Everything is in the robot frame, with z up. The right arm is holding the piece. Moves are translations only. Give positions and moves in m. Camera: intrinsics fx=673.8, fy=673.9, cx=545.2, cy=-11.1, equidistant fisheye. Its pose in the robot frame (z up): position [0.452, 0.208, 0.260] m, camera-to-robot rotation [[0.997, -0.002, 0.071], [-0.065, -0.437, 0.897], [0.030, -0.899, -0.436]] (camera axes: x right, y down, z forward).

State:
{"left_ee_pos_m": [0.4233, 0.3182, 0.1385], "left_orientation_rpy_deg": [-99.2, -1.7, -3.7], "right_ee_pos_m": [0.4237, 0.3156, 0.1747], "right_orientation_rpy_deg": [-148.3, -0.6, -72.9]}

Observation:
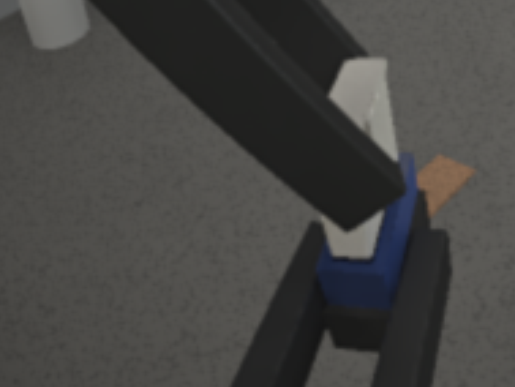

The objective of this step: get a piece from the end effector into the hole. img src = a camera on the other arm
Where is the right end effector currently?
[0.4237, 0.3156, 0.1747]
